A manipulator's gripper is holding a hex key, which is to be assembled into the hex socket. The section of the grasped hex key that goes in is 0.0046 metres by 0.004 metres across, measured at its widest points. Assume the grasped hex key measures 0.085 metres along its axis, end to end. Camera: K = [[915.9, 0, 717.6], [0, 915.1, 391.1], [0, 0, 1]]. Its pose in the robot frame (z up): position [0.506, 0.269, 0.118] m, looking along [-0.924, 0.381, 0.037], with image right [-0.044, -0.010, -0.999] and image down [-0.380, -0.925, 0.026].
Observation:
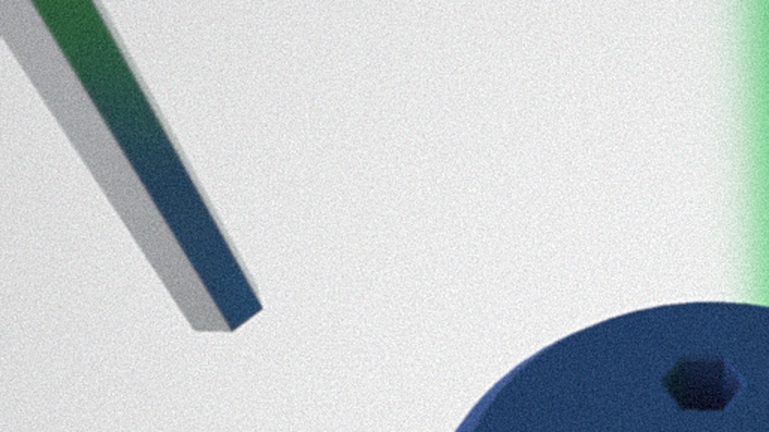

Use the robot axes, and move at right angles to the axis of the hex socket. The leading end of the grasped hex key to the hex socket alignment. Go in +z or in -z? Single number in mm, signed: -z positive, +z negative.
+29.0

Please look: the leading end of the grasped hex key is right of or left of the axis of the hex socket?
Left

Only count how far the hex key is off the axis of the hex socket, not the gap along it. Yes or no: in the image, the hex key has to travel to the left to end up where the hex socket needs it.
No

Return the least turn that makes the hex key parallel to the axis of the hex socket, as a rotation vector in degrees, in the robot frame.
[0, 2, 3]

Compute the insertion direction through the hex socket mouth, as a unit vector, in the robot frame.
[-0.93, -0.35, 0.06]

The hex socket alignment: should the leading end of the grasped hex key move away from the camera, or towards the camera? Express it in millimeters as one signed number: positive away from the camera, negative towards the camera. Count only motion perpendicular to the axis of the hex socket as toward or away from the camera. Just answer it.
-10.1

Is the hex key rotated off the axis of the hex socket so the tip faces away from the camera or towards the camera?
Away

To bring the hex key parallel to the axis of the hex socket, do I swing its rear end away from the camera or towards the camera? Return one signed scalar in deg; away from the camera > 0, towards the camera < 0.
+2

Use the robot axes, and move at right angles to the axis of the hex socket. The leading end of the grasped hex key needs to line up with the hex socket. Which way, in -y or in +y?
-y

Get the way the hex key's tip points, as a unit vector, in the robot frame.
[-0.95, -0.30, 0.03]

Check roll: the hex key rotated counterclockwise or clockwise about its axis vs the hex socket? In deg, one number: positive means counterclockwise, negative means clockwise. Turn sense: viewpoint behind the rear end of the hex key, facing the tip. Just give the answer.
-2

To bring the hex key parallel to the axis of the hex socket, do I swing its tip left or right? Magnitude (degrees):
Left, 3°

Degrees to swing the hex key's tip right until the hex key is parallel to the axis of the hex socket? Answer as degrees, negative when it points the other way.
-3

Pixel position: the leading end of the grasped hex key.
(228, 311)

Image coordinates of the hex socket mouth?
(703, 382)

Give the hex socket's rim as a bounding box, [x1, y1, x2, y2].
[666, 357, 740, 408]

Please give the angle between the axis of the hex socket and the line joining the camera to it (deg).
43°

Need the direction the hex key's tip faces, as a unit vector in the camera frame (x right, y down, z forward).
[0.01, 0.64, 0.77]

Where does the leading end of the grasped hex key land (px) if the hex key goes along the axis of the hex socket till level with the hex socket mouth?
(258, 371)

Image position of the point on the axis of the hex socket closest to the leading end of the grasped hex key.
(704, 322)

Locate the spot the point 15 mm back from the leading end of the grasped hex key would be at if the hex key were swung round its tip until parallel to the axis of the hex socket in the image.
(114, 83)
